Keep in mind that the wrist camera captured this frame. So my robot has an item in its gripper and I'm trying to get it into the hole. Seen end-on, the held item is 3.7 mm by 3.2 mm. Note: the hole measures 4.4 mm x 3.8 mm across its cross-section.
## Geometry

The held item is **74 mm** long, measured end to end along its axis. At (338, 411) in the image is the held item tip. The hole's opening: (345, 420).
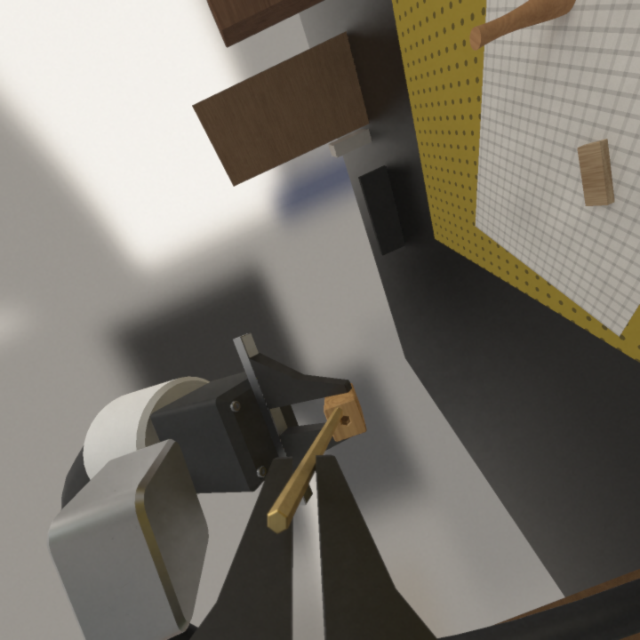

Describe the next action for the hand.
Swing the item's back end 8° right and 9° away from the camera, pivoting on its tip. Twist it 20° counterclockwise, as seen from its back end. Move the item 2.4 mm right and 7.5 mm away from the camera. Then push it straight in.

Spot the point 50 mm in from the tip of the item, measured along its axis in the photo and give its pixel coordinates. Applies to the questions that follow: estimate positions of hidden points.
(310, 462)

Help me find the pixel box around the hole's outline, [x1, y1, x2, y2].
[340, 416, 350, 425]

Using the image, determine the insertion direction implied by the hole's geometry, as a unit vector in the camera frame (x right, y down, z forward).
[0.04, -0.08, 1.00]

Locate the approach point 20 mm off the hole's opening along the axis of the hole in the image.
(347, 443)

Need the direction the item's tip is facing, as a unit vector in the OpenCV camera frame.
[0.18, 0.06, 0.98]

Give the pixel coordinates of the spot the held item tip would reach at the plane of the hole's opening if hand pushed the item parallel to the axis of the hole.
(338, 403)
